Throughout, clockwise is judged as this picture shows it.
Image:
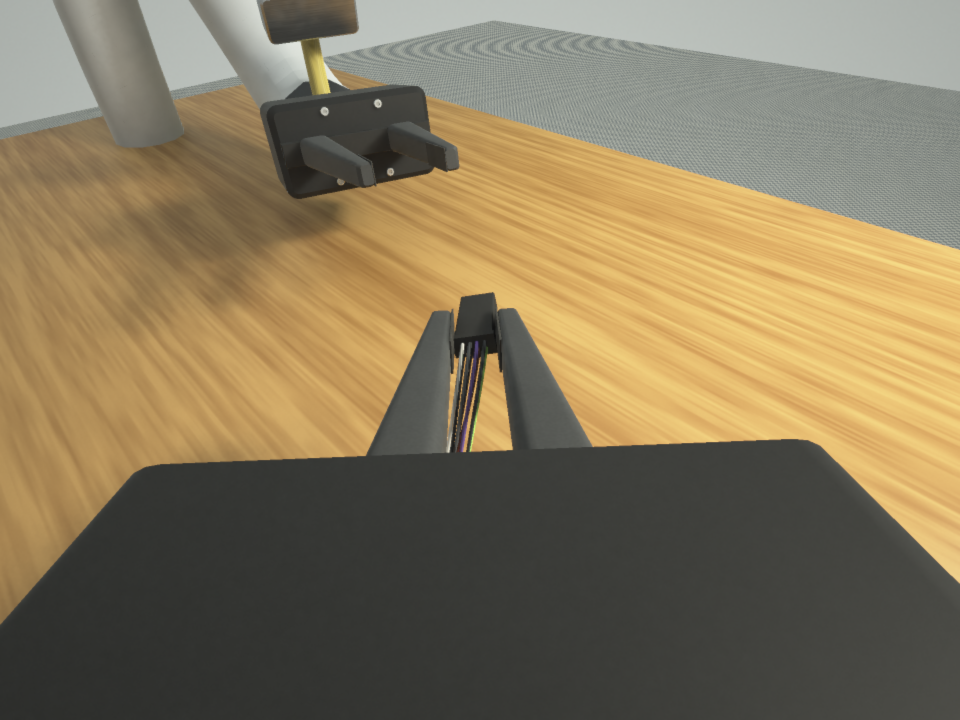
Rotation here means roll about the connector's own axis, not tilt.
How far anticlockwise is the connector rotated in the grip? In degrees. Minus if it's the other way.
10
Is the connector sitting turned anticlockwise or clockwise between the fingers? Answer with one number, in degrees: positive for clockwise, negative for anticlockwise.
-10
